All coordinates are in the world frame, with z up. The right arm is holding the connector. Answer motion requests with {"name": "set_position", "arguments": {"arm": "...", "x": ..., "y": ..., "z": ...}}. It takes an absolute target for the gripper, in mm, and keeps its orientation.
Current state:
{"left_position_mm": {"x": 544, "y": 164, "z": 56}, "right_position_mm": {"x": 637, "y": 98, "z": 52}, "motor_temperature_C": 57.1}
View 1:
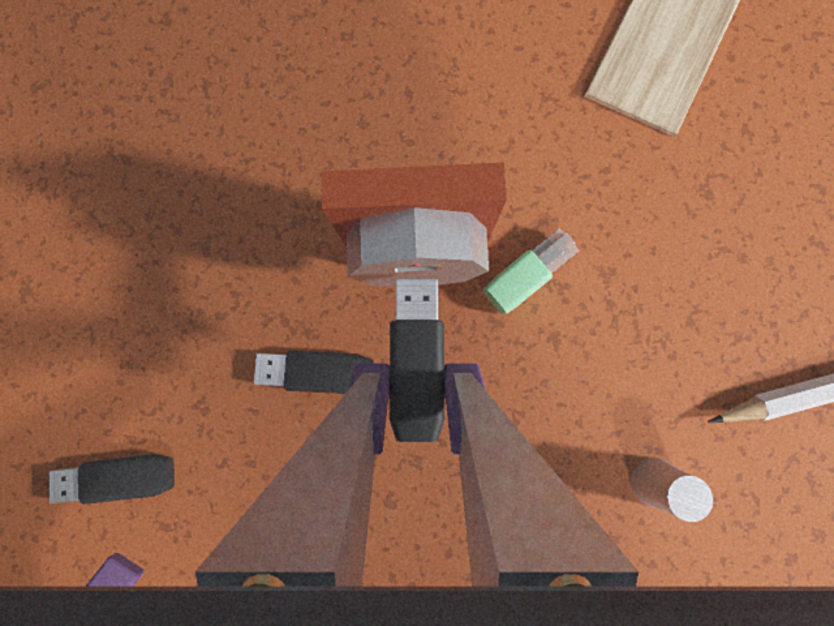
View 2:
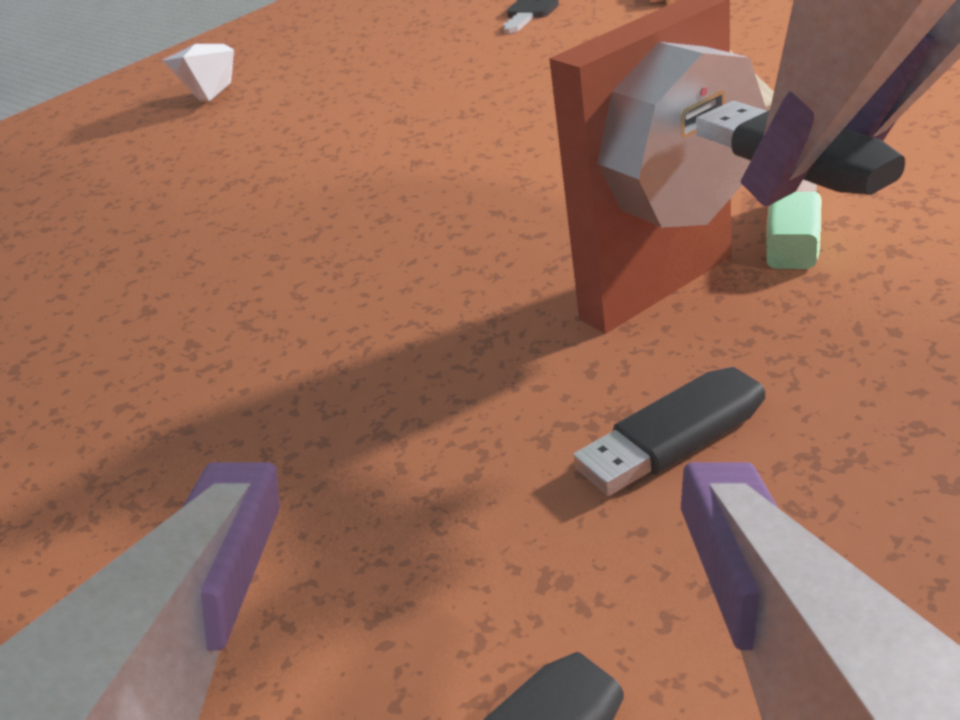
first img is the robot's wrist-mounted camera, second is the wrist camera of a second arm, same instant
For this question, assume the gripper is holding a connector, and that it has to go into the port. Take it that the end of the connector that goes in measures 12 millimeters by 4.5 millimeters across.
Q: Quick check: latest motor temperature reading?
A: 57.1 C

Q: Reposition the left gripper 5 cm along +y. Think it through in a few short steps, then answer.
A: Now at {"x": 544, "y": 164, "z": 56}
Move by {"x": 0, "y": 50, "z": 0}
x: 544 + 0 = 544
y: 164 + 50 = 214
z: 56 + 0 = 56
Answer: {"name": "set_position", "arguments": {"arm": "left", "x": 544, "y": 214, "z": 56}}
